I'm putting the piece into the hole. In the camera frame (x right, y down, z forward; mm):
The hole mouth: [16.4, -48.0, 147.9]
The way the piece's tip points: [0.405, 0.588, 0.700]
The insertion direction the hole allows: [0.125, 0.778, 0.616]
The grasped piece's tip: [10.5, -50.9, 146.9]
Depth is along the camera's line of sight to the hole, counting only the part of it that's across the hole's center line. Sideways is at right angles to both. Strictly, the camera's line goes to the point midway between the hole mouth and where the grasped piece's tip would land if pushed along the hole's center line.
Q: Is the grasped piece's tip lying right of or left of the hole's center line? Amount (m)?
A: Left, 0.0056 m
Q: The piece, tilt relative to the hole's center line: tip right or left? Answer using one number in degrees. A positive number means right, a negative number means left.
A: 16
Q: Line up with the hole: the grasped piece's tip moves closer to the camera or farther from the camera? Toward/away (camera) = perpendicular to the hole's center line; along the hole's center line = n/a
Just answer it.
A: Closer
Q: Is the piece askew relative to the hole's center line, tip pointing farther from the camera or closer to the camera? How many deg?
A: Farther, 12 degrees
